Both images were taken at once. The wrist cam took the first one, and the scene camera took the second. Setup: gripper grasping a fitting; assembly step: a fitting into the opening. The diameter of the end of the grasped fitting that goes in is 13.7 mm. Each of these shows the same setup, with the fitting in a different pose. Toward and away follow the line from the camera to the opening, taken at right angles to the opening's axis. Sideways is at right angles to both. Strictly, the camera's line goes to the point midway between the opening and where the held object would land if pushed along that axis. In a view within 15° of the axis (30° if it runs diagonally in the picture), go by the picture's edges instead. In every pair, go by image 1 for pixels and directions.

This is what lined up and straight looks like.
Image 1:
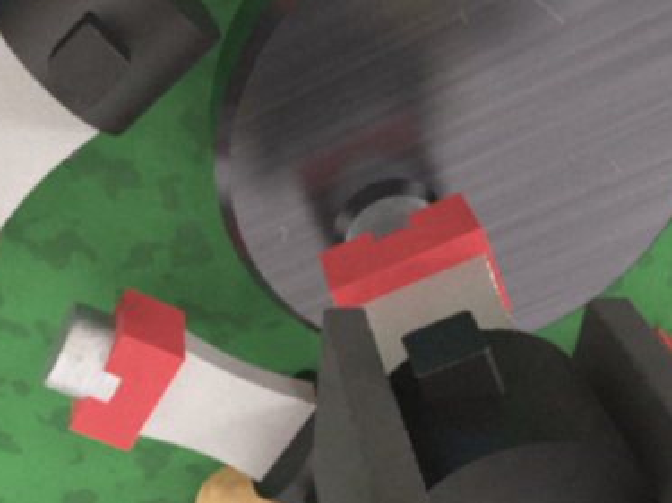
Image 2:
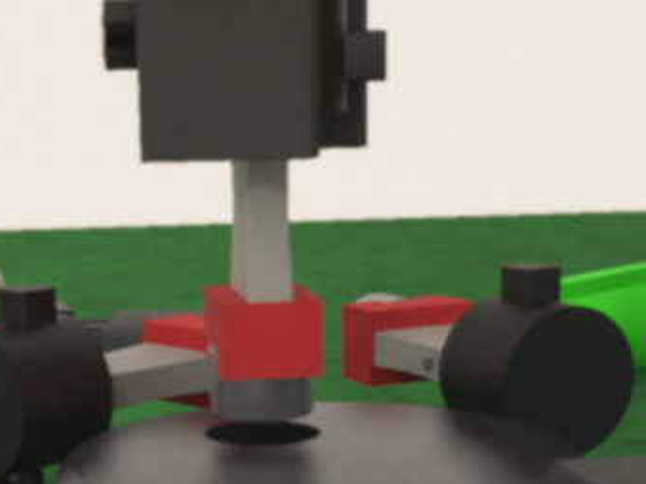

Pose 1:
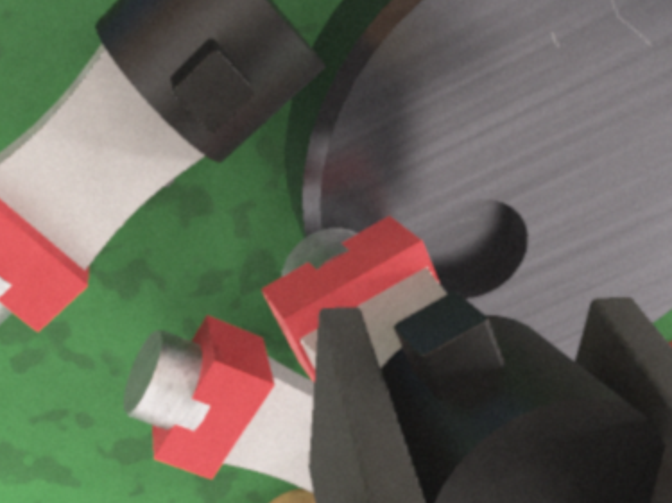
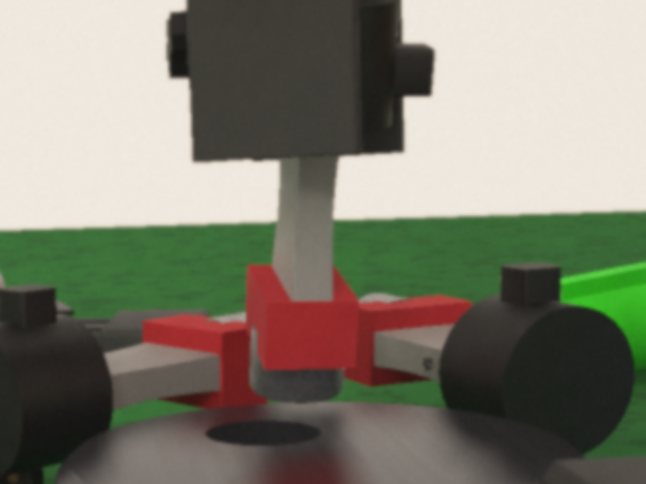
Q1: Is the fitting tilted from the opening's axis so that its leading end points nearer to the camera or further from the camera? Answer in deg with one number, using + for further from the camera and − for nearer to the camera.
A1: 0

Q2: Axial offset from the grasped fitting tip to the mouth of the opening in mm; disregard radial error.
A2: 2.0 mm

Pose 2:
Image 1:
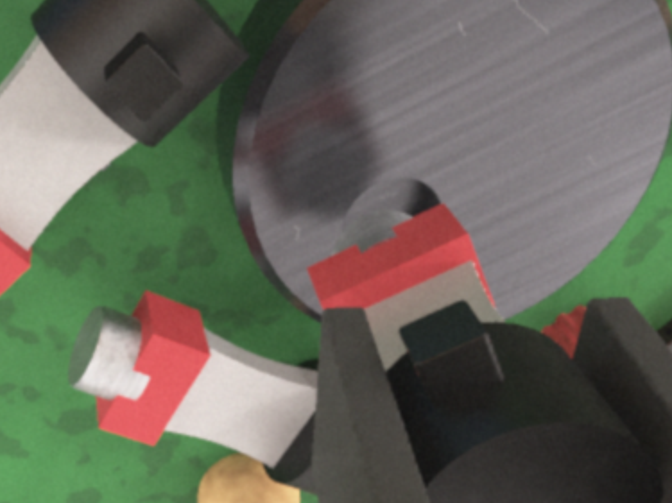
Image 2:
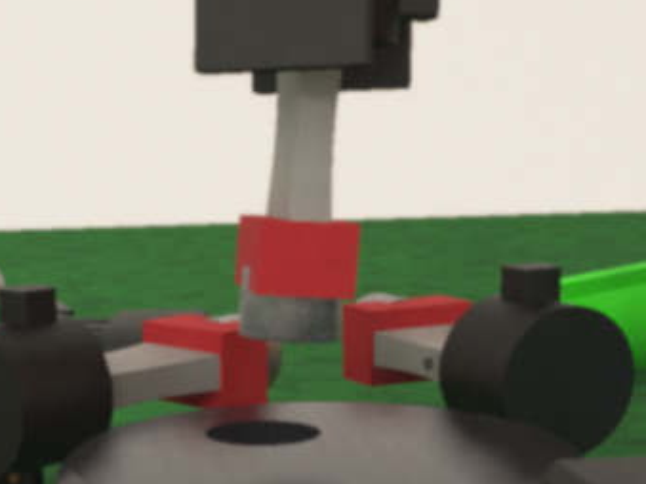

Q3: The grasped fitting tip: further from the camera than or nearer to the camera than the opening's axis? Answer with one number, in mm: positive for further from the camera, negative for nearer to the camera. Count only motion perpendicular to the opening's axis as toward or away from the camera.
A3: -5.2

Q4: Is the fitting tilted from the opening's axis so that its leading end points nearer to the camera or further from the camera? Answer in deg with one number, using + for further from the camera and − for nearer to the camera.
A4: 6

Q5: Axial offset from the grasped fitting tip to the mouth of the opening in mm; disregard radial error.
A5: 12.1 mm

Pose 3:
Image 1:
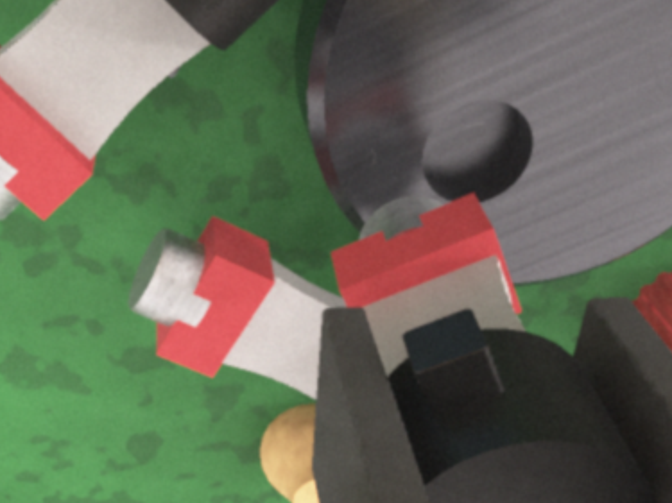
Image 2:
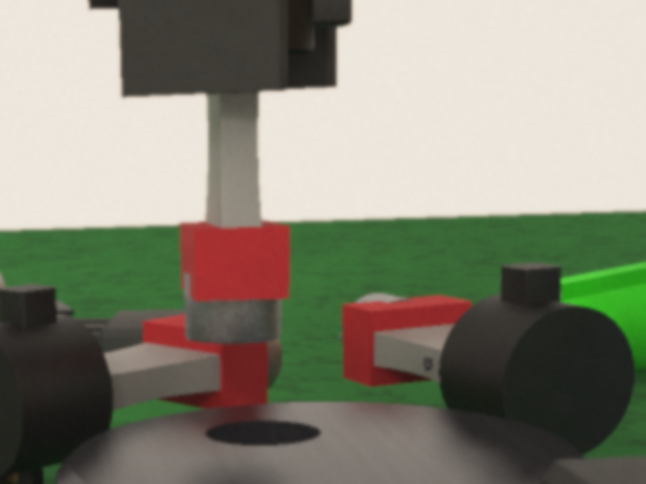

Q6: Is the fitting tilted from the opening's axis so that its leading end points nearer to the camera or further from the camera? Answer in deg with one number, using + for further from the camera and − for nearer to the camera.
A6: 1

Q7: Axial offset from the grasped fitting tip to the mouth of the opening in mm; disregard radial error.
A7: 10.9 mm

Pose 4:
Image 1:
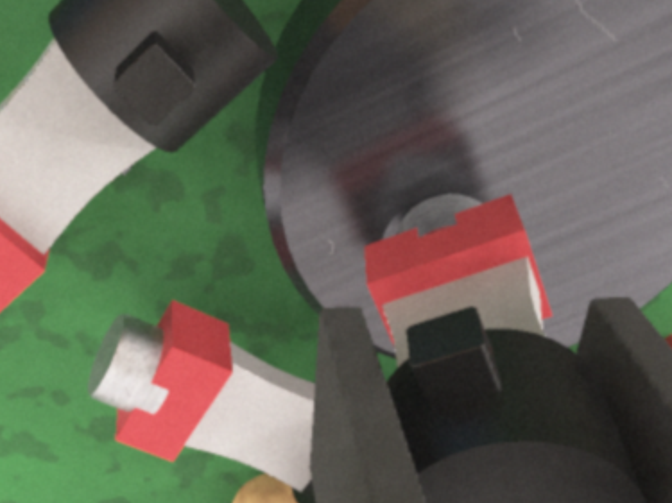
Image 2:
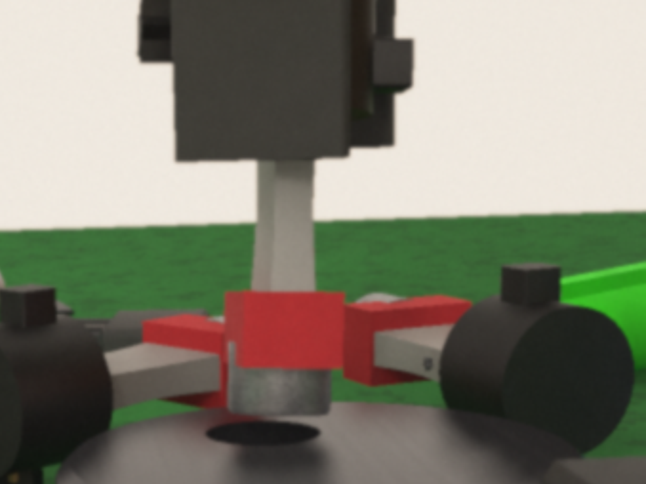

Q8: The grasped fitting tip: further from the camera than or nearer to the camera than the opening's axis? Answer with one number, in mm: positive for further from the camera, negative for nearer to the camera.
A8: -1.9

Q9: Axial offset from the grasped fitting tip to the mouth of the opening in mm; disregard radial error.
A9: 2.9 mm

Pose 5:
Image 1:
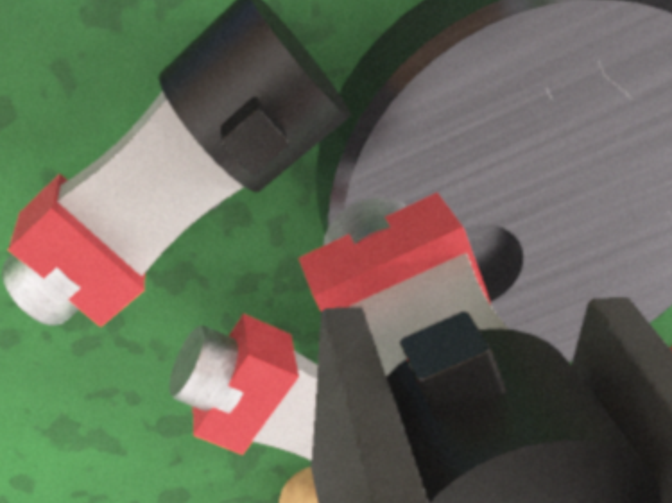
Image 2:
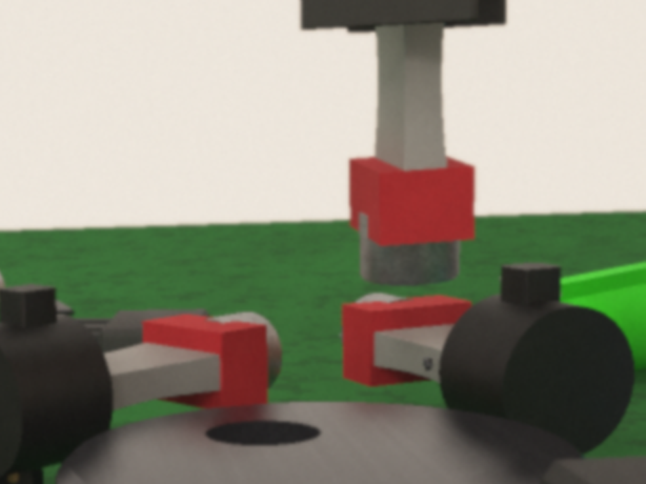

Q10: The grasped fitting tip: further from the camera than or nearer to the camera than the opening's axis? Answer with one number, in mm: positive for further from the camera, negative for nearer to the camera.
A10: -24.1

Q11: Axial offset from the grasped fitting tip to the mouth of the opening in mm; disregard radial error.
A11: 18.5 mm
